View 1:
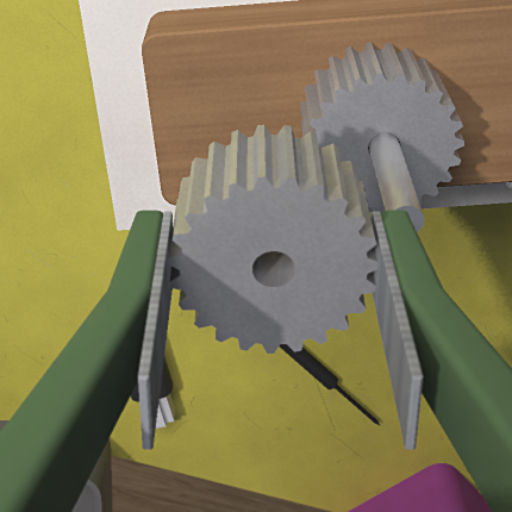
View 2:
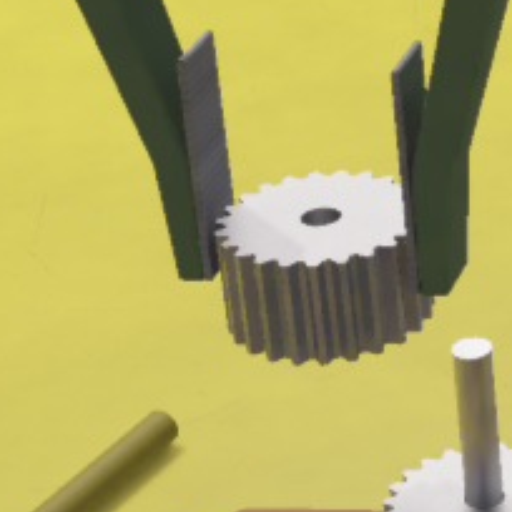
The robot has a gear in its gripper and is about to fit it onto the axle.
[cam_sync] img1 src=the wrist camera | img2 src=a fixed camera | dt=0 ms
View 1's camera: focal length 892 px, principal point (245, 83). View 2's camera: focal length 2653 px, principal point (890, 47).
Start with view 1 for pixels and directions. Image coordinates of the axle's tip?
(406, 220)

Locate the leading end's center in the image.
(271, 209)

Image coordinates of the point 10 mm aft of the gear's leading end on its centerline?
(272, 240)

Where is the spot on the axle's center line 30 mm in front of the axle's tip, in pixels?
(437, 324)

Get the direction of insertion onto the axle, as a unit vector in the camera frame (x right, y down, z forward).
[0.00, -0.40, 0.92]

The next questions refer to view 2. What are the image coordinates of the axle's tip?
(471, 348)

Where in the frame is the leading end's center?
(332, 313)

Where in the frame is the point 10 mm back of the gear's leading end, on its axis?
(326, 262)

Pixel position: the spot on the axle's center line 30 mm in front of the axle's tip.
(457, 189)

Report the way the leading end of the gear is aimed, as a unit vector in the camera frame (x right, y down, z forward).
[0.02, 0.91, 0.40]

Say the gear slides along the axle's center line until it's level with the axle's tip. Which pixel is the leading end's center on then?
(333, 327)

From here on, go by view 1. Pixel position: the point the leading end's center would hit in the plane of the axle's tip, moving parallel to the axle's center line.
(271, 202)

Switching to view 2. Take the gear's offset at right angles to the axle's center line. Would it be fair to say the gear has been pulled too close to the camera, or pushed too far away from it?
pushed

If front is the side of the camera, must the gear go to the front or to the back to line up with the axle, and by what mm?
To the front, 12.6 mm.

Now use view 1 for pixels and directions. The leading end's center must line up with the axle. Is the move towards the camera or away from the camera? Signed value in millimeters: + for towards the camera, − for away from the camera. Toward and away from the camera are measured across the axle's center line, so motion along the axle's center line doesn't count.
-8.8

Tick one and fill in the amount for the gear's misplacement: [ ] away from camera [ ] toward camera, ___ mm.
Toward camera, 8.8 mm
